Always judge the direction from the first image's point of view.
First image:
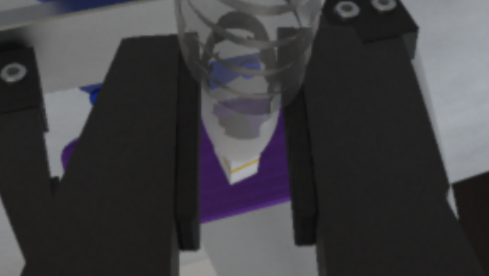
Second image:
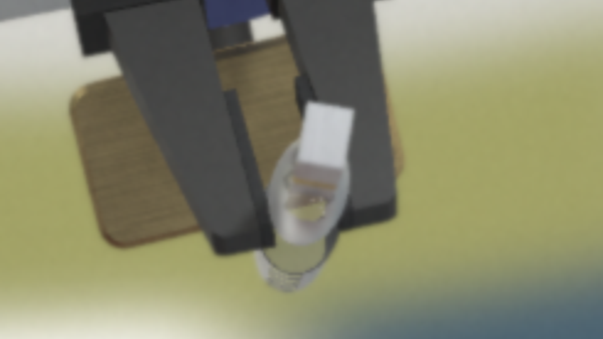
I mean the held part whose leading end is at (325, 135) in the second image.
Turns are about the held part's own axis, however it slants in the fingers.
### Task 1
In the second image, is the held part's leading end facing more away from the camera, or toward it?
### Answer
Toward
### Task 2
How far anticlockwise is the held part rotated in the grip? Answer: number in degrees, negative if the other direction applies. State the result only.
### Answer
22.6
